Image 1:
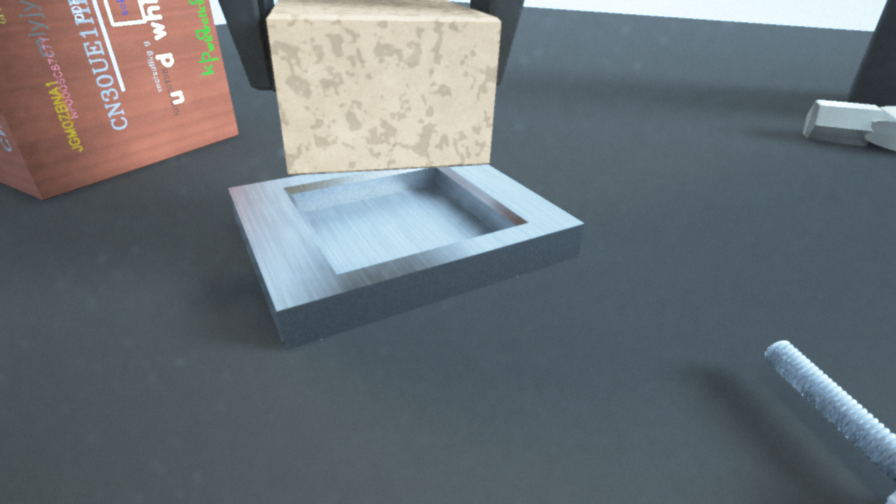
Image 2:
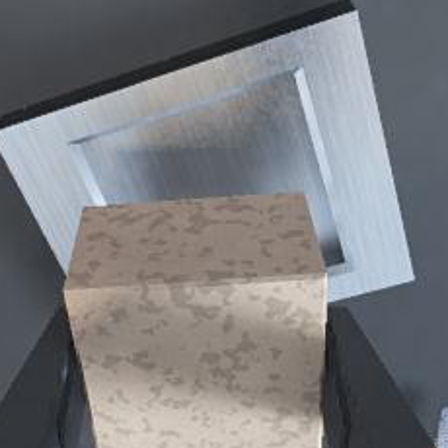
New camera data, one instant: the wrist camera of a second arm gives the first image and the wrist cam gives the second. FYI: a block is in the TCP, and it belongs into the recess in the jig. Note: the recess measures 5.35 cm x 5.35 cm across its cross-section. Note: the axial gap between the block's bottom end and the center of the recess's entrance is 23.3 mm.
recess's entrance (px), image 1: (398, 204)
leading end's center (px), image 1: (380, 139)
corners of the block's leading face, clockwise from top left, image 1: (295, 118), (442, 114), (485, 165), (291, 175)
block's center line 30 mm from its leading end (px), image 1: (376, 17)
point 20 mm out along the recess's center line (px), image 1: (395, 141)
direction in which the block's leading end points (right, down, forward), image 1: [-0.04, 0.86, 0.51]
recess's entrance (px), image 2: (218, 210)
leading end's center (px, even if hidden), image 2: (200, 287)
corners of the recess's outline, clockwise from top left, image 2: (77, 147), (295, 77), (347, 266), (156, 317)
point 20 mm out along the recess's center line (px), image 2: (219, 252)
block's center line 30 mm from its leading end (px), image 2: (203, 374)
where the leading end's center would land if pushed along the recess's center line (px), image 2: (201, 235)
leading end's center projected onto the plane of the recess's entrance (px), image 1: (385, 215)
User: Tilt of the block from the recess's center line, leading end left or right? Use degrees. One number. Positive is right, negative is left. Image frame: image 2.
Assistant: -1.6
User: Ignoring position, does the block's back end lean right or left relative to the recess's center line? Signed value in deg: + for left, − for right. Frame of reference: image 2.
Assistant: -1.6
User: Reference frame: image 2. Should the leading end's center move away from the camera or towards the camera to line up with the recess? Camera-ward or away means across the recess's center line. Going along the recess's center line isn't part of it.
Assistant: towards
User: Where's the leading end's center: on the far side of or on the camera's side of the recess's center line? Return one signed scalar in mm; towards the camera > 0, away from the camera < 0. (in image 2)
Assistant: -7.3
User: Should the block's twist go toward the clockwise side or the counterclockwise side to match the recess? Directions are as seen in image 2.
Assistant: counterclockwise
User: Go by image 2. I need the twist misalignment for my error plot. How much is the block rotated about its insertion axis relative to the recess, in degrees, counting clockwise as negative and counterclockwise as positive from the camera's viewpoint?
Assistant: -14.9°
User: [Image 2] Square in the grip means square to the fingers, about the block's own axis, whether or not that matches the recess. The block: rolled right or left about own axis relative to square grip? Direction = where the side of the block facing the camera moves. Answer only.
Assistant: left
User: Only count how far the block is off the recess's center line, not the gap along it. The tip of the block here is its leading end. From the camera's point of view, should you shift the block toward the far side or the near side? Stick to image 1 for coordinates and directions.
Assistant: The far side
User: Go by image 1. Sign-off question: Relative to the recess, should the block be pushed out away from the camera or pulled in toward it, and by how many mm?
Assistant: Out away from the camera, 7.6 mm
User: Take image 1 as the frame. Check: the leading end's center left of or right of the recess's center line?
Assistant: left
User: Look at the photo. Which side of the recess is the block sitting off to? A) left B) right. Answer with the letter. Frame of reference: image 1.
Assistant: A
